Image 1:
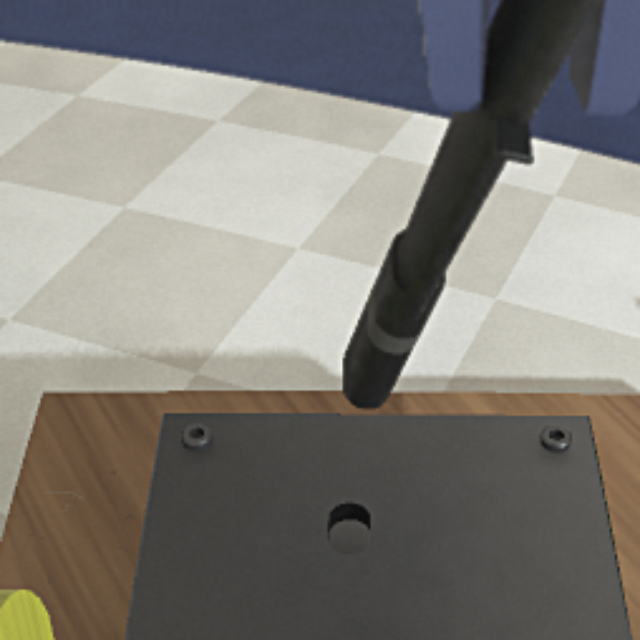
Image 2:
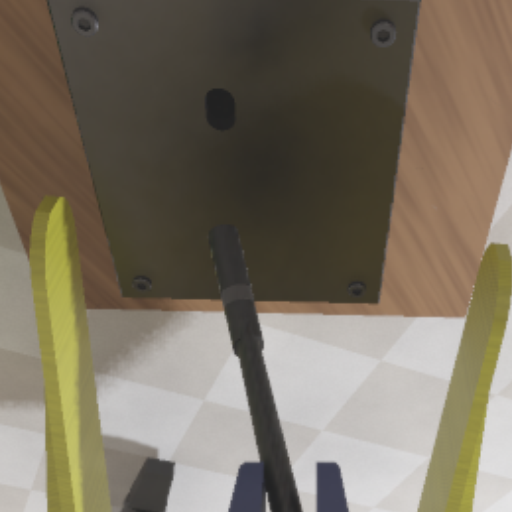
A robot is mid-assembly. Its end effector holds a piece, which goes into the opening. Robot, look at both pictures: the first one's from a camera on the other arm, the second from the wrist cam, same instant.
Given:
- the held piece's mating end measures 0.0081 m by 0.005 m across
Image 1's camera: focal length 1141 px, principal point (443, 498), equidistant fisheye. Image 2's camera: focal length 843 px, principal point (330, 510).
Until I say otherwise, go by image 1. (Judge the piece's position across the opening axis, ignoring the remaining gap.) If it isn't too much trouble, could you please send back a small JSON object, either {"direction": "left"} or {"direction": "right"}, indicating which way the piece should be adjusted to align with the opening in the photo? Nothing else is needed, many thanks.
{"direction": "left"}
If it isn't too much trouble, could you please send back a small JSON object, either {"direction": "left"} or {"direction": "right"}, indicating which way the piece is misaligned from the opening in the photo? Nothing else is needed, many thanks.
{"direction": "right"}
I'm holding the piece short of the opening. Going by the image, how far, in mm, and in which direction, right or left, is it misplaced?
1.7 mm, right
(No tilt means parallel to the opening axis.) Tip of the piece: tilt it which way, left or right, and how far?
14° to the right
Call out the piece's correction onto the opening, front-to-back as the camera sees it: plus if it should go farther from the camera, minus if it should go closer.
+3.3 mm
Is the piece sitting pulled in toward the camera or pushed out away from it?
Pulled in toward the camera, 3.3 mm.
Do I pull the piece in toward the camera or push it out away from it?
Push it out away from the camera, 3.3 mm.
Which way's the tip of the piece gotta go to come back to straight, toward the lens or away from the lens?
Toward
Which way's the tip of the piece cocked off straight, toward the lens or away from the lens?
Away
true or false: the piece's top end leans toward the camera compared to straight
true
